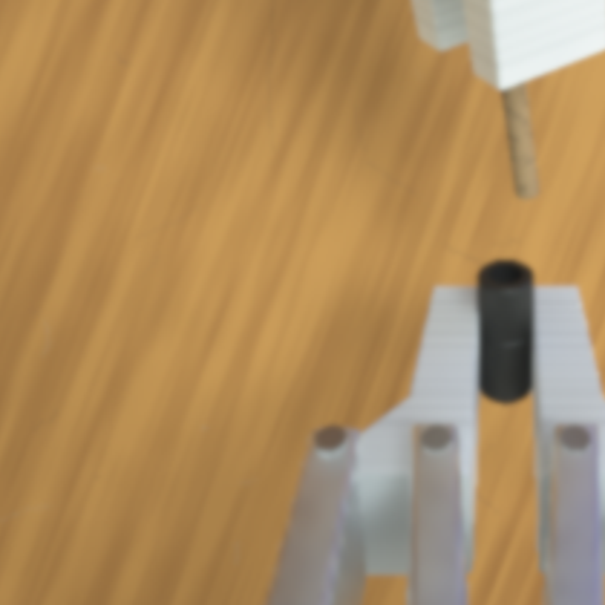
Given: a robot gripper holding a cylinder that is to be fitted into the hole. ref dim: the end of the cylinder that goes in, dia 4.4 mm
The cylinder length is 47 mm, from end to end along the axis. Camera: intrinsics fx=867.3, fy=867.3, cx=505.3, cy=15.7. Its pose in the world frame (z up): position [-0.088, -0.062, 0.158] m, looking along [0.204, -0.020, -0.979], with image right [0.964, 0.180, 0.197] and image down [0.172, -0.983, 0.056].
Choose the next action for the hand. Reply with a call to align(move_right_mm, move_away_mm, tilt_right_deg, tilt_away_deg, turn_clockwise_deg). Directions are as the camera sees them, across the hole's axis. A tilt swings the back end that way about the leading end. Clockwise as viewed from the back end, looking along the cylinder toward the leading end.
align(-3.7, -8.1, 7, 5, 0)
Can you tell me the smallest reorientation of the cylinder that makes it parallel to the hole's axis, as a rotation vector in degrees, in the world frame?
[-3, 1, -7]
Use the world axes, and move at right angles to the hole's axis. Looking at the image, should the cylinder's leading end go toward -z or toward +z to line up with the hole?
+z
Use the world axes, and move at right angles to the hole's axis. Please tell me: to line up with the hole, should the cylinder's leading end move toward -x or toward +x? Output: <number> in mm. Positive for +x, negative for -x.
-4.8
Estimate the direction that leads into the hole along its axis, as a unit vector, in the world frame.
[0.23, -0.94, -0.25]
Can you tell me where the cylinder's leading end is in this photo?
(527, 192)
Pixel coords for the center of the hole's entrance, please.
(505, 274)
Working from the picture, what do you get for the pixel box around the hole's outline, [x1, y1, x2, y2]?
[488, 264, 522, 284]
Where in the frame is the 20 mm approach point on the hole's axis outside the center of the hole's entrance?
(505, 170)
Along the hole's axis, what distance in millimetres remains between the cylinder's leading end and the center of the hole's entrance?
11.4 mm
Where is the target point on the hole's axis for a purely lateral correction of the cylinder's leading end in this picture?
(505, 216)
